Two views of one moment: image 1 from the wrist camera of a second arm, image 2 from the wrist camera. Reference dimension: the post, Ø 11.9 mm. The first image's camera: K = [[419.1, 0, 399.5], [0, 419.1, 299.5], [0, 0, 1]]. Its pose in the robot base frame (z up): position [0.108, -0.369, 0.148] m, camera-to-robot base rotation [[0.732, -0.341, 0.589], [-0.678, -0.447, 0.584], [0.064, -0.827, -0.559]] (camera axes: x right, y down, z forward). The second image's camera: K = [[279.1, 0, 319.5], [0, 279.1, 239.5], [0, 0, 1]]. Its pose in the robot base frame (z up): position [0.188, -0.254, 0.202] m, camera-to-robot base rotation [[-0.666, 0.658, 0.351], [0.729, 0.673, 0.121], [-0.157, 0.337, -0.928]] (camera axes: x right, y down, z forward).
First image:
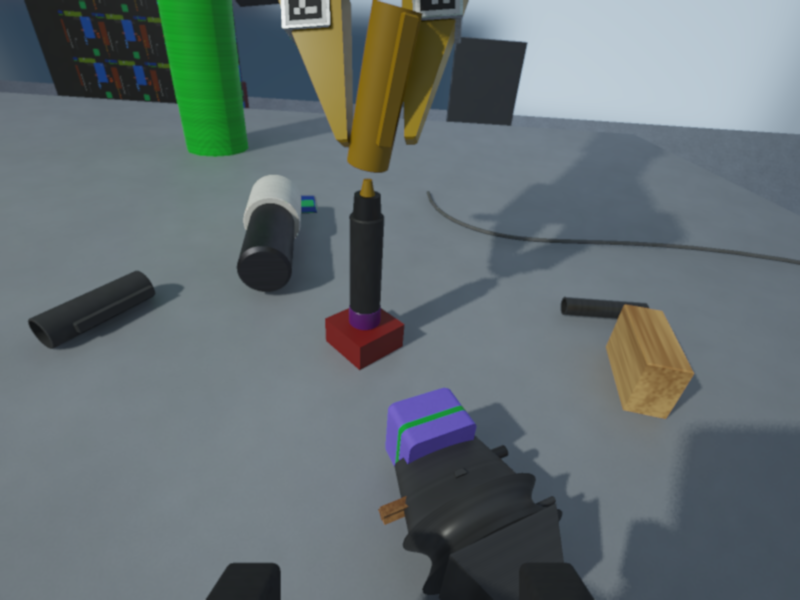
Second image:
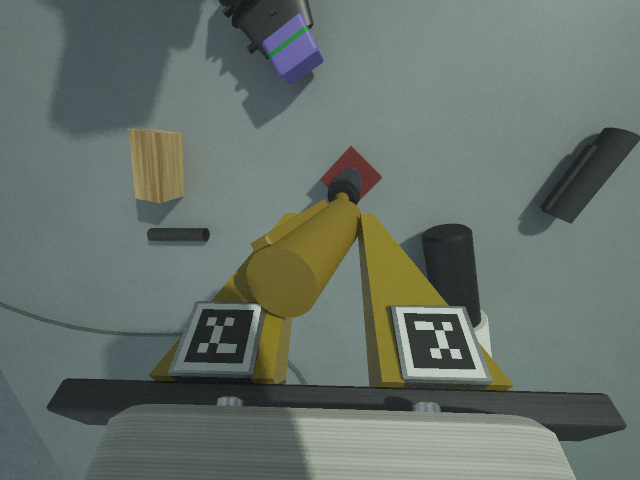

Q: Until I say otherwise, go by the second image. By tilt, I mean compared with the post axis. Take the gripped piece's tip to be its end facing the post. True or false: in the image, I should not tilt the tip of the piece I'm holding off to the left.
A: False
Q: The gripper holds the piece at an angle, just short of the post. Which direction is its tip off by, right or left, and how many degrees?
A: Right, 10 degrees
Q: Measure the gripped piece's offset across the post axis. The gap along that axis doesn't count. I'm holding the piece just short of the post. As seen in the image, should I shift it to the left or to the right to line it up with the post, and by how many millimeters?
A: To the left, 1.0 mm
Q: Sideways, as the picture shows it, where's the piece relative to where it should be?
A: Too far right
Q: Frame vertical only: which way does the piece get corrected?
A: Toward the top
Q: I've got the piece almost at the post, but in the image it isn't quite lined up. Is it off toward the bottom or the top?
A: bottom
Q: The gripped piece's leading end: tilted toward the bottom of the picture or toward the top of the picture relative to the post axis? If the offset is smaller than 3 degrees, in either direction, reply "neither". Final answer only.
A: neither
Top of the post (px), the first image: (367, 179)
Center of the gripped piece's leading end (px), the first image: (367, 164)
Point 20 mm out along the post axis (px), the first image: (368, 125)
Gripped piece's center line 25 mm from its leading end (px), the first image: (380, 97)
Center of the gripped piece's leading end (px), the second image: (341, 220)
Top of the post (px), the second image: (340, 202)
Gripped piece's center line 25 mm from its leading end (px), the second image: (321, 241)
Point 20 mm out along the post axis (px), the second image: (335, 215)
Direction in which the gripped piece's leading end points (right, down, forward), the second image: [0.32, -0.32, 0.89]
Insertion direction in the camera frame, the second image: [0.16, -0.34, 0.93]
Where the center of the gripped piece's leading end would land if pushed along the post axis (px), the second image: (342, 218)
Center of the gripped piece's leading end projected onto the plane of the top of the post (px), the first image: (367, 174)
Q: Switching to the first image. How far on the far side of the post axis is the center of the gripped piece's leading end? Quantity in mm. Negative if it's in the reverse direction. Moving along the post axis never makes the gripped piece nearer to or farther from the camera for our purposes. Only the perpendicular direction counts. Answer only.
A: 6.2
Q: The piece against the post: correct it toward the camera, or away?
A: toward the camera
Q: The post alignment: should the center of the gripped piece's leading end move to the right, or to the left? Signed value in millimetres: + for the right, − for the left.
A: 0.2
